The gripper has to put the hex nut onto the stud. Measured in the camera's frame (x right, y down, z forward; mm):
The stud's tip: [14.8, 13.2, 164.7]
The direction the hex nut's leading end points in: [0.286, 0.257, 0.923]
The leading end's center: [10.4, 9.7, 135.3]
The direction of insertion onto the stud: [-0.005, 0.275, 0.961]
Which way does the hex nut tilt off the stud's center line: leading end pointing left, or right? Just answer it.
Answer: right

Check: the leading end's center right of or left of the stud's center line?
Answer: left

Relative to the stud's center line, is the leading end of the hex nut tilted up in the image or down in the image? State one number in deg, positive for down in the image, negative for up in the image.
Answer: 0

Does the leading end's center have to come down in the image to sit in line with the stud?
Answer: no
